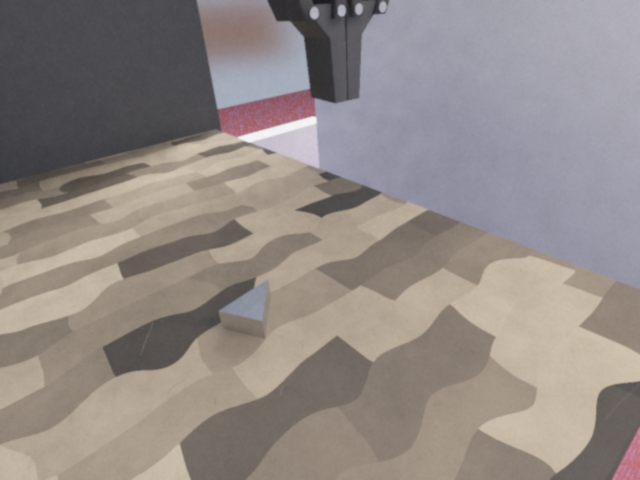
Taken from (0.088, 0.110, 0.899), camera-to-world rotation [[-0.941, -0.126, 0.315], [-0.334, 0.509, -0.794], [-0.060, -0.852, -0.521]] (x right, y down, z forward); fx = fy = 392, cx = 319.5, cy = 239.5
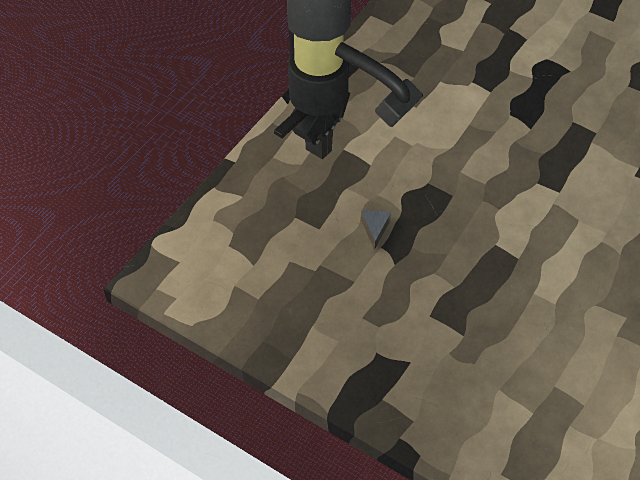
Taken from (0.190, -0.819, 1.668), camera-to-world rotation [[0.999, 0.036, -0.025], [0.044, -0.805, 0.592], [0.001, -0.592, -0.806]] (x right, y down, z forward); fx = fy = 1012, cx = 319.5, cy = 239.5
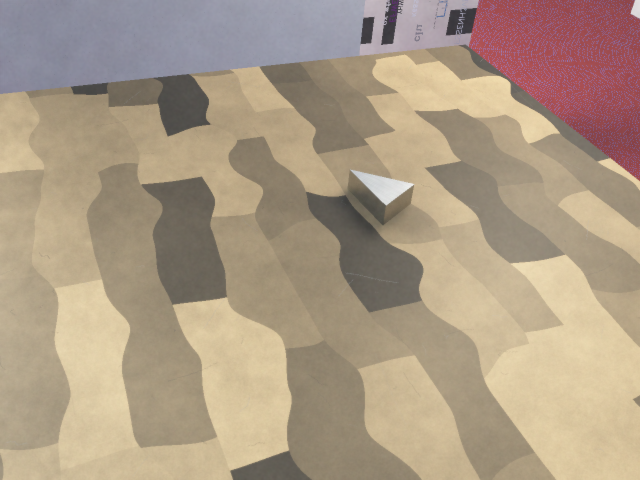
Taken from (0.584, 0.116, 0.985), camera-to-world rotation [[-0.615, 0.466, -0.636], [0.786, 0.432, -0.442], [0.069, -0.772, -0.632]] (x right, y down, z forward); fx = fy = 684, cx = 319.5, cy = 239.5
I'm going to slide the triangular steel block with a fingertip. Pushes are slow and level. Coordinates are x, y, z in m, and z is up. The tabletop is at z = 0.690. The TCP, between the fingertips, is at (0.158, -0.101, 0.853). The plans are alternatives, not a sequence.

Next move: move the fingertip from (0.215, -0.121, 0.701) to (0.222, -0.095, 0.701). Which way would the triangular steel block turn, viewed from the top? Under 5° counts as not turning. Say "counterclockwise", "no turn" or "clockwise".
counterclockwise

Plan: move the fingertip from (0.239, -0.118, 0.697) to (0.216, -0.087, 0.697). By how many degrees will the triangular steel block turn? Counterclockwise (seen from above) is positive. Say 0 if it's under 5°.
-63

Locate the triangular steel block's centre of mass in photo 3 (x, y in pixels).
(381, 195)

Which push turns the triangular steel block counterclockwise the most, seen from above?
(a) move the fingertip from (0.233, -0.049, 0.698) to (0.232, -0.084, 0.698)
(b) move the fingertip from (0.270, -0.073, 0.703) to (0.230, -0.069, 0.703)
(b)

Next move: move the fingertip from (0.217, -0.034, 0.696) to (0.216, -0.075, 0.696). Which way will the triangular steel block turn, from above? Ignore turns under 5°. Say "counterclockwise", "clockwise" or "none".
counterclockwise

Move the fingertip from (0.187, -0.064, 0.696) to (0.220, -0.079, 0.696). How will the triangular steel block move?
It slides, and turns clockwise by about 25° (seen from above).
